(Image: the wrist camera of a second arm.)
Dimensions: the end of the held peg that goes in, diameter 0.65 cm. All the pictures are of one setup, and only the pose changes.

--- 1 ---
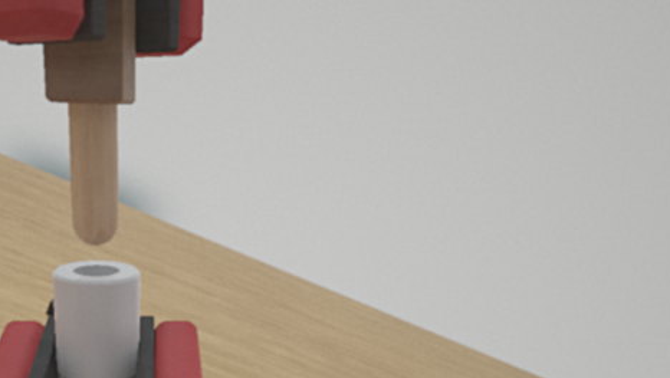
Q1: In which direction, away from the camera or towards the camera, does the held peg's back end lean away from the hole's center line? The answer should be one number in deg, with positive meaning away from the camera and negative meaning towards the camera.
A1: 0
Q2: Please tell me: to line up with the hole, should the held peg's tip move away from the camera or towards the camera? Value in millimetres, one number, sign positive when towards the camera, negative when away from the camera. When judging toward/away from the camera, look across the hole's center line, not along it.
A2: 0.0

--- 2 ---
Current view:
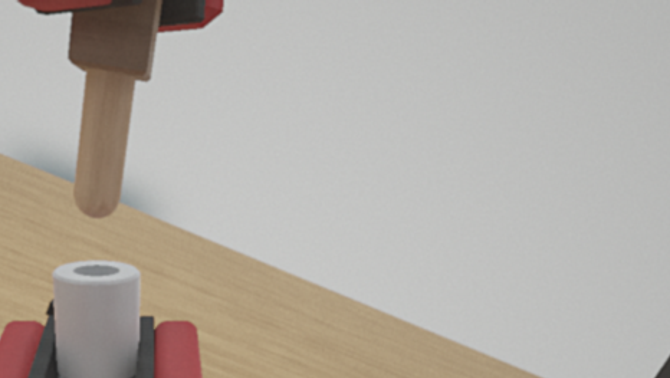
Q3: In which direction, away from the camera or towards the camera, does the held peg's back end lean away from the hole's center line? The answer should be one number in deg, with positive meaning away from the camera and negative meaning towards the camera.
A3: 1
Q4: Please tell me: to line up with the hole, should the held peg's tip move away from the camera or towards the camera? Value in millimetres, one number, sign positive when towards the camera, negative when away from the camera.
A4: 0.0

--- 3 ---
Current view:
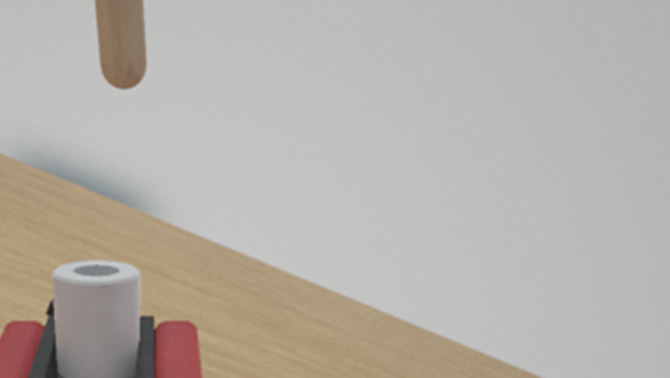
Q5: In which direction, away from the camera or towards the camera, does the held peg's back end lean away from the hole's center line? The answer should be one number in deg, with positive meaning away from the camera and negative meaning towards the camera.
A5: -1
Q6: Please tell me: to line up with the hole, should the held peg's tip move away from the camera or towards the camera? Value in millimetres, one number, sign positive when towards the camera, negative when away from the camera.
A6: 6.9

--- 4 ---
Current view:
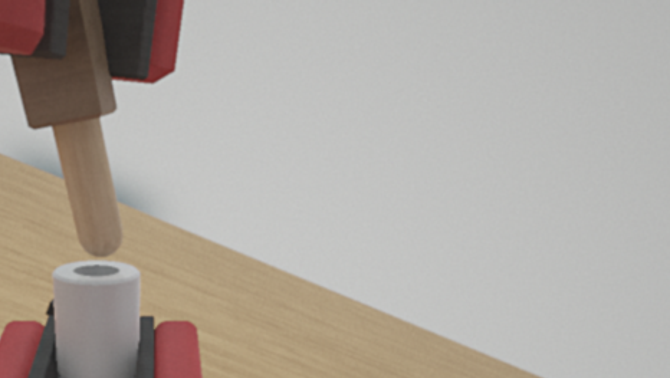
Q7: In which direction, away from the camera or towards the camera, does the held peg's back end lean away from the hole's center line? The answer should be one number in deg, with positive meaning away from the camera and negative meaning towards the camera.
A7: -1
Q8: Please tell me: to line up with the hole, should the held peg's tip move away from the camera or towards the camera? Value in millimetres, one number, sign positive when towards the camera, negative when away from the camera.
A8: 0.7

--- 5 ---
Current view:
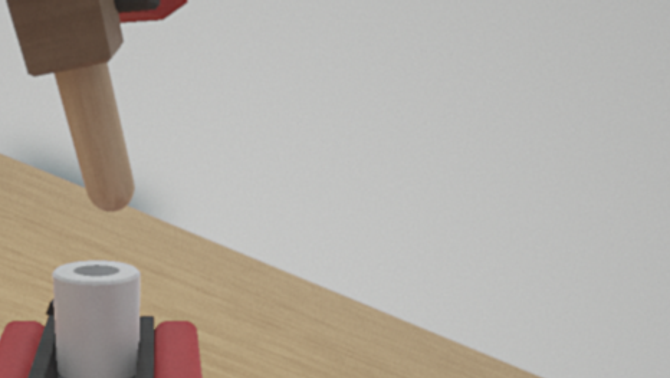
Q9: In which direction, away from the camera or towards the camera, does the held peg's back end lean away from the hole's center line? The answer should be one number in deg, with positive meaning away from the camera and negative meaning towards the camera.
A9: -12
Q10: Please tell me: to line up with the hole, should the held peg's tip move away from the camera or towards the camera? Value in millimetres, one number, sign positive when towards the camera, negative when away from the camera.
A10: -2.4

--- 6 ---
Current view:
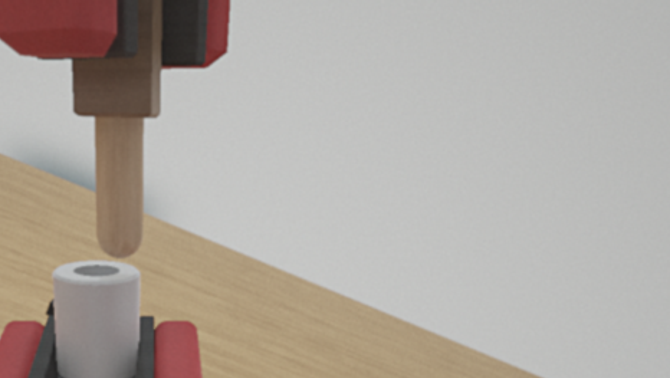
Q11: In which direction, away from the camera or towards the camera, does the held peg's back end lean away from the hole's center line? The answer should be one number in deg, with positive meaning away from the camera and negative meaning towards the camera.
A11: 1
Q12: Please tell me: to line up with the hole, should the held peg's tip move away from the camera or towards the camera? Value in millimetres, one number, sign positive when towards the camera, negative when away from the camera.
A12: -1.2

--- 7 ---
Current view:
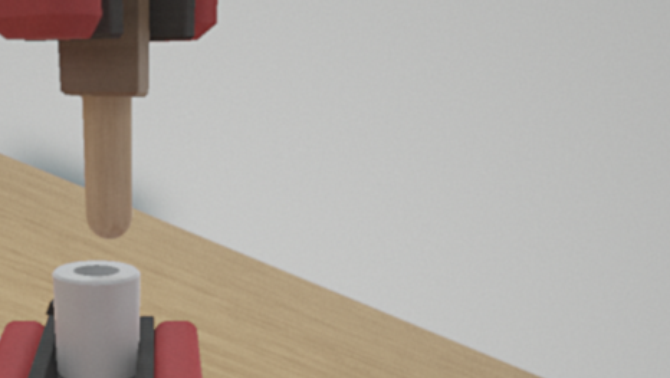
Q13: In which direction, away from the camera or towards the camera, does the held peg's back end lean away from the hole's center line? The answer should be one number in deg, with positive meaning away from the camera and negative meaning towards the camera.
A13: 0
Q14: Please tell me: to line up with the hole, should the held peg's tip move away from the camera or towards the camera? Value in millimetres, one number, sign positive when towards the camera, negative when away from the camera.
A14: 0.0

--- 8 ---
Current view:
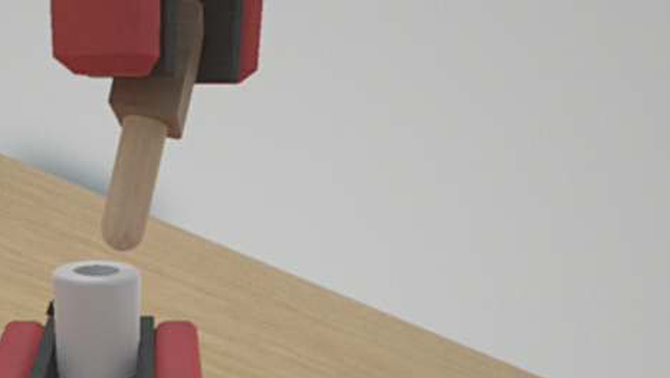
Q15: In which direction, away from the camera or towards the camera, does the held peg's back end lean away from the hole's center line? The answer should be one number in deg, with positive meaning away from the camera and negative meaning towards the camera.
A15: 17
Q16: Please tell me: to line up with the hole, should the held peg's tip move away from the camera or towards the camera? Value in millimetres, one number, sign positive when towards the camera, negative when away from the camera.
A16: 1.5
